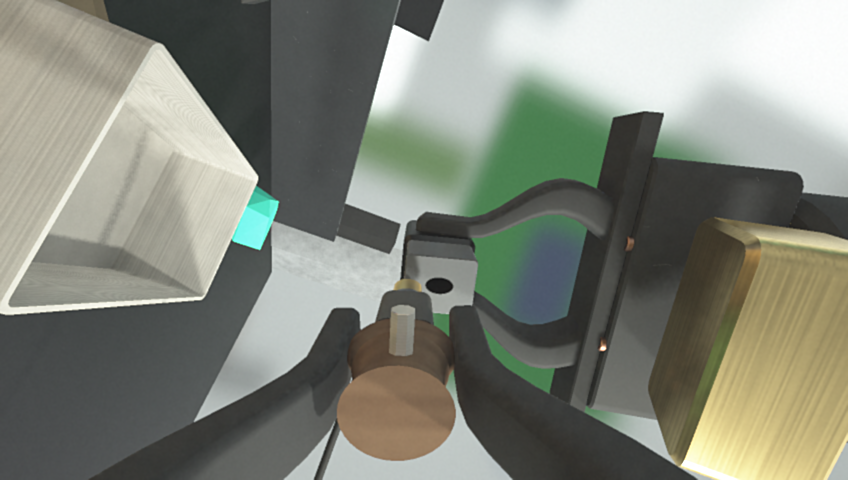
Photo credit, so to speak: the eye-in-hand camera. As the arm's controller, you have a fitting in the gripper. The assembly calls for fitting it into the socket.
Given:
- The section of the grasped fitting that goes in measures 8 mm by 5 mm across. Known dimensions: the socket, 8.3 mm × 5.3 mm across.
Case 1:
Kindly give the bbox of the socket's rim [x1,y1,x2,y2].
[425, 277, 453, 294]

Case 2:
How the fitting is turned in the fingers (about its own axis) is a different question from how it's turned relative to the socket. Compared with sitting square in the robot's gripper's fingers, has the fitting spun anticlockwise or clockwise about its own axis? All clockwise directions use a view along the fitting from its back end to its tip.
clockwise

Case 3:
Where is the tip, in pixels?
[407, 286]

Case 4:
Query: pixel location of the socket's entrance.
[439, 285]

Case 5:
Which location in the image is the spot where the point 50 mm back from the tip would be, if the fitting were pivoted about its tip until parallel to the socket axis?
[395, 425]

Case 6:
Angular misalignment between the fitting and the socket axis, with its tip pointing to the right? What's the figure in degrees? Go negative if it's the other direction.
-1

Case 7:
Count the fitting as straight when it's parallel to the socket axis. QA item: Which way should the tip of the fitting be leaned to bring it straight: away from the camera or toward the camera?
The tip should be leaned 5° toward the camera.

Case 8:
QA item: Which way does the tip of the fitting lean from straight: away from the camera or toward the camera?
The tip leans 5° away from the camera.

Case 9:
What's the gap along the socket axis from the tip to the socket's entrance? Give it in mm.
2 mm

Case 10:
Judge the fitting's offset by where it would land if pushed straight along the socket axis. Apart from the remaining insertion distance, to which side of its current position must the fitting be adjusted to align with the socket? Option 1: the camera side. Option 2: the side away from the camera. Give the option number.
2

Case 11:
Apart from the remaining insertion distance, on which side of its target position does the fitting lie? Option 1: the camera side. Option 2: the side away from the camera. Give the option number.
1

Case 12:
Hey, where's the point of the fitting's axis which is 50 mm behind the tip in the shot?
[397, 399]

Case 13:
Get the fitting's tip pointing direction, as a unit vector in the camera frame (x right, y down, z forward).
[-0.02, -0.18, 0.98]

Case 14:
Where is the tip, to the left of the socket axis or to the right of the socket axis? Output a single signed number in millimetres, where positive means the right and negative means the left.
-9

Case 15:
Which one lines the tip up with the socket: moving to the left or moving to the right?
right
